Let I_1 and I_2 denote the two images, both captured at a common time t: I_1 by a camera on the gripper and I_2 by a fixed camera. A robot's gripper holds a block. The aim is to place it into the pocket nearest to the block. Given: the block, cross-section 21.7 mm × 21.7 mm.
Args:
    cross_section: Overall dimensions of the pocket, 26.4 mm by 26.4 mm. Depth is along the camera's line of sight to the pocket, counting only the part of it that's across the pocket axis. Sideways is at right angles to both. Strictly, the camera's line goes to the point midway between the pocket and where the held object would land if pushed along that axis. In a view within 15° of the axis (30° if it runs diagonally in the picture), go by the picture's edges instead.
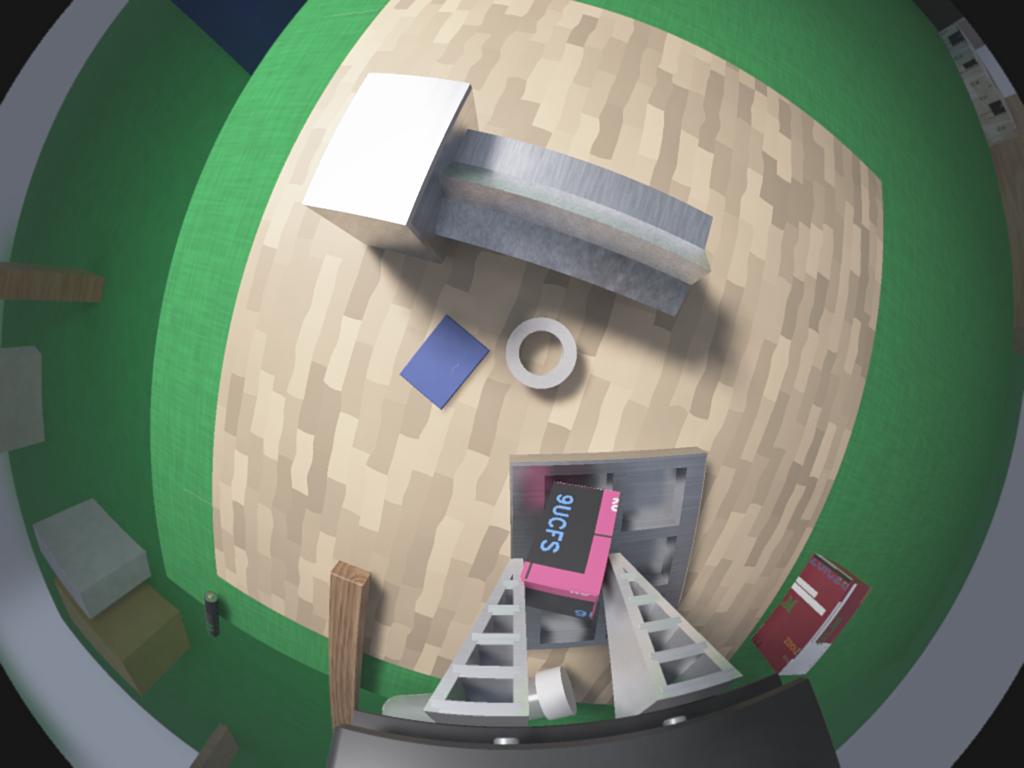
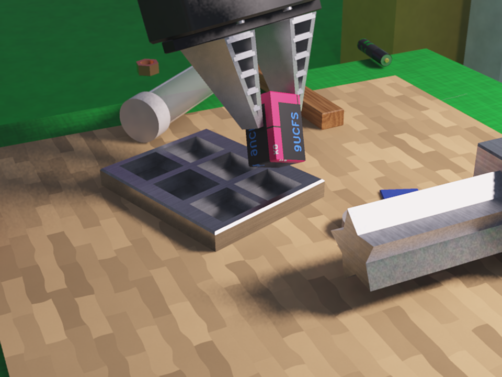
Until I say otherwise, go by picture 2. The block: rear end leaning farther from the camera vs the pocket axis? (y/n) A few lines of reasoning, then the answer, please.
If it were straight, the block would be seen about 64° from end-on
It's seen about 98° from end-on
Its rear end leans 98 - 64 = 34° farther from the camera, so its tip points closer to the camera
Answer: Yes
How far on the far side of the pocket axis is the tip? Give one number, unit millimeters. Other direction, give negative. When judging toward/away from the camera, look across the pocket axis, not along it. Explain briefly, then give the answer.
Picture 2: tip at (277, 164), pocket at (267, 184)
Picture 1: tip at (585, 505), pocket at (578, 505)
Let g be the gap along the axis, d the offset away from picture 2's camera, and s the offset to the right in picture 2
s ≈ 5.1 mm
In picture 2 it looks 10.5 mm out along the axis: 0.88 g + 0.47 d = 10.5
In picture 1 it looks 2.3 mm across the axis (right is positive): -0.92 d - 0.39 s = 2.3
Solving: g = 14.4 mm, d = -4.7 mm
Answer: -4.7
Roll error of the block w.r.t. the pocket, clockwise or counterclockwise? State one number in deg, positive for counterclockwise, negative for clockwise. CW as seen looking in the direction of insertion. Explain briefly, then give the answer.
Across its tip, its midline runs from (263, 163) to (290, 164)
Matched to the pocket, that would run from (263, 163) to (290, 164)
So it's rolled about 0°
Answer: 0
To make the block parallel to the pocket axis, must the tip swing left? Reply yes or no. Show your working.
Tip at (277, 164)
30 mm back along its center line: (272, 109)
If it were straight, that would be at (277, 112)
The difference has a component of 5.3 px left
At about 1.9 px/mm, that's 5.3 / 1.9 = 2.8 mm
Its rear end leans asin(2.8 / 30) = 5° that way, so its tip points right
Answer: Yes
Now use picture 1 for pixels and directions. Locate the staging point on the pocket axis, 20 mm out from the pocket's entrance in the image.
(588, 530)
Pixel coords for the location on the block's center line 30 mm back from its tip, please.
(564, 582)
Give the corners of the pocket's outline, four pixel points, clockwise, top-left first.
(544, 475), (613, 472), (608, 532), (543, 536)
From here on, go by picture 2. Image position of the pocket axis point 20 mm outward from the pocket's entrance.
(267, 151)
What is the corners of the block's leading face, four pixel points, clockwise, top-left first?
(250, 166), (276, 160), (304, 161), (277, 167)
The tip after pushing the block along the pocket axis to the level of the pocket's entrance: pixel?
(277, 188)
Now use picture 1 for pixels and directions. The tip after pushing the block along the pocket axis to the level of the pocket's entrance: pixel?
(578, 489)
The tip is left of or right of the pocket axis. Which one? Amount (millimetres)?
Right, 2.4 mm
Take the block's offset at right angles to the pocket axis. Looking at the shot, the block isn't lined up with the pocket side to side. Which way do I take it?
Left
